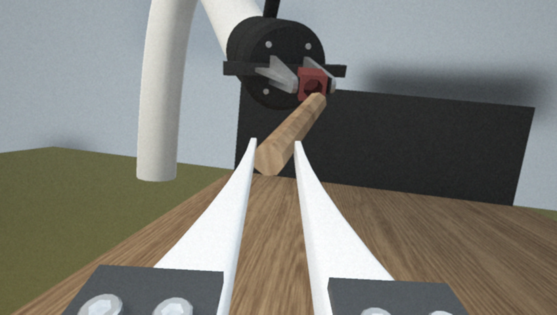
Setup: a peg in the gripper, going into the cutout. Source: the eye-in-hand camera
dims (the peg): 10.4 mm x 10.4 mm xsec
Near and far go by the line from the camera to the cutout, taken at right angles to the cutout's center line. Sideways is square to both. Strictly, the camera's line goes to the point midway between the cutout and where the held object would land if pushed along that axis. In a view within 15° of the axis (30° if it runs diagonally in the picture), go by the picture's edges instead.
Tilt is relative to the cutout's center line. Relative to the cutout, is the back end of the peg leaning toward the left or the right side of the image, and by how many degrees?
Toward the left side, 15 degrees
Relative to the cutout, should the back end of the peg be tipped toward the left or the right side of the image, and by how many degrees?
Toward the right side, 15 degrees
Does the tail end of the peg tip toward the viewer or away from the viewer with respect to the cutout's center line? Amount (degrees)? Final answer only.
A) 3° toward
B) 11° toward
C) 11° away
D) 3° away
B
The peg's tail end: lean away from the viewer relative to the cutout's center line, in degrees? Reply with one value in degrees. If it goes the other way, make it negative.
-11
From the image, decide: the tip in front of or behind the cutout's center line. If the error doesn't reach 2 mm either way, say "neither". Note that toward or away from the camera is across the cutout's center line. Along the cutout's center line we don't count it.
neither
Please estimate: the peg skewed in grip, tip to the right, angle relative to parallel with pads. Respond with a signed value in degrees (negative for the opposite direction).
18
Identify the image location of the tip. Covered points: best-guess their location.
[316, 102]
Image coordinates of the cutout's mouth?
[313, 88]
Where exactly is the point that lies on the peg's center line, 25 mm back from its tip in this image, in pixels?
[307, 113]
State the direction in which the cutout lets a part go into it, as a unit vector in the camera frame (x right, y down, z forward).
[-0.02, -0.44, 0.90]
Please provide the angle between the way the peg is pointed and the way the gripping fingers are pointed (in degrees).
18°
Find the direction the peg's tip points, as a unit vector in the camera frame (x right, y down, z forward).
[0.30, -0.39, 0.87]
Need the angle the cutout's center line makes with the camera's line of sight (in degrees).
15°
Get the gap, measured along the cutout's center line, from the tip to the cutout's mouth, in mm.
27.9 mm
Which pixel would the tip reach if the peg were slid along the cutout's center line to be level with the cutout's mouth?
[311, 90]
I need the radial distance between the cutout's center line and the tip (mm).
1.6 mm
